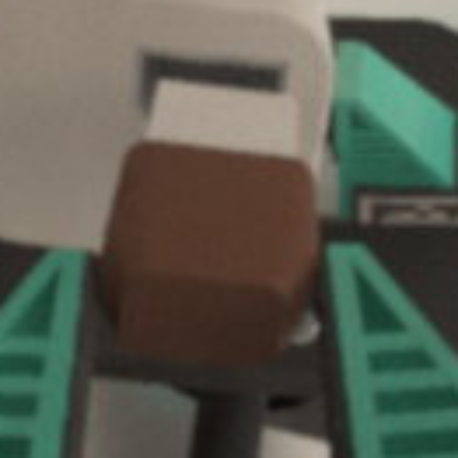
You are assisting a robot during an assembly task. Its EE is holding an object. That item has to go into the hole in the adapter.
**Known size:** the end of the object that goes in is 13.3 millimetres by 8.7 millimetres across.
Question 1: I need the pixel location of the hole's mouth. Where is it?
(206,101)
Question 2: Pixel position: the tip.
(222,126)
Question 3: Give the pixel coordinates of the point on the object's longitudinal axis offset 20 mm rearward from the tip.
(210,234)
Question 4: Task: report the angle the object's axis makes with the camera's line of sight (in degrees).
27.5
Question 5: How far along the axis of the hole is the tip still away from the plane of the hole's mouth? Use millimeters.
3.2 mm
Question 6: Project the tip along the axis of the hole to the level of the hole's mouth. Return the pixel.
(222,111)
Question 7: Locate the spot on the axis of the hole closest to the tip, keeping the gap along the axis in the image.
(206,116)
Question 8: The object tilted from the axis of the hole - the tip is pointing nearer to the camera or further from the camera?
further
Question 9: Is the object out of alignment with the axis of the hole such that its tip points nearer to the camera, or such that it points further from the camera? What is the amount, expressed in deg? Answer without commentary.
1.8 degrees further
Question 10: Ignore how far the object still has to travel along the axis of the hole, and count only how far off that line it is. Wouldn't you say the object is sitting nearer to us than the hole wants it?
No
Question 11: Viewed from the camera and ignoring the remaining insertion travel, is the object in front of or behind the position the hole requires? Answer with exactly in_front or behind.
behind
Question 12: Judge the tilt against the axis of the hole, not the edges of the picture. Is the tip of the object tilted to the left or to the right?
The tip is tilted to the right.
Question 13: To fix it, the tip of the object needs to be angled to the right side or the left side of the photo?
It needs to be angled to the left side.
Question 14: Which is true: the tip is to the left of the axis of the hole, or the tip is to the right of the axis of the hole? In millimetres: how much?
1.6 mm right
